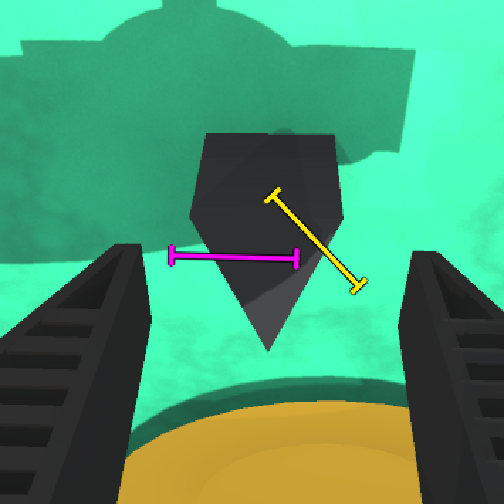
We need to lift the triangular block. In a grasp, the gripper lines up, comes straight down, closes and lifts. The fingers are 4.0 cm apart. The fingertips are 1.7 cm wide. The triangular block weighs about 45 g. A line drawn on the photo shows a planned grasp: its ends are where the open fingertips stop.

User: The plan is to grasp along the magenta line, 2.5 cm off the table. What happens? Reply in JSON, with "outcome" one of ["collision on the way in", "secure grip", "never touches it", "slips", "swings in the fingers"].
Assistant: {"outcome": "collision on the way in"}
